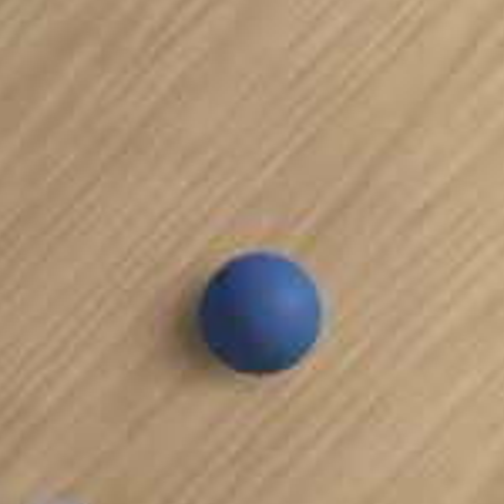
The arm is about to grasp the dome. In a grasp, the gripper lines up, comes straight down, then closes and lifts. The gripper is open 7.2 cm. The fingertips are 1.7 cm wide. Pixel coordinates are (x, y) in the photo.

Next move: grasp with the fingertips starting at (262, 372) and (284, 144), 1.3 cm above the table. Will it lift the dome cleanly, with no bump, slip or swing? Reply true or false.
false
